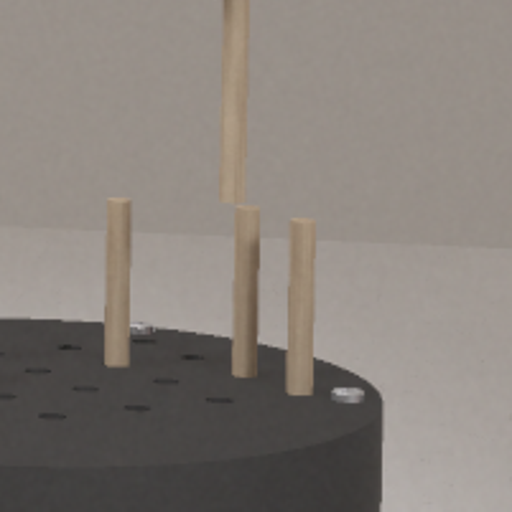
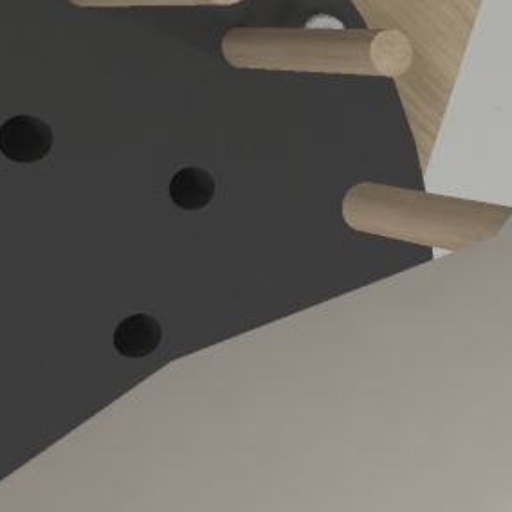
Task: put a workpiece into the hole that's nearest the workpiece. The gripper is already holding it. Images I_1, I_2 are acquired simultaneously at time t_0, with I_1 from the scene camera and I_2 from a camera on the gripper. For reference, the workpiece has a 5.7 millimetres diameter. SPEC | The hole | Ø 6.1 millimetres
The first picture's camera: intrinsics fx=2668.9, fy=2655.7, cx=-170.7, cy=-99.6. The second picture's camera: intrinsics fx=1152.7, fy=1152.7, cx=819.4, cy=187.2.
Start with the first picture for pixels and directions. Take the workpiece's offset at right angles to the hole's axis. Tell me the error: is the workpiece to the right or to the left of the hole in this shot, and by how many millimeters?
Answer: To the right, 1.9 millimeters
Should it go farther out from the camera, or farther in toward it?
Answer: Farther in toward the camera, 1.0 mm.
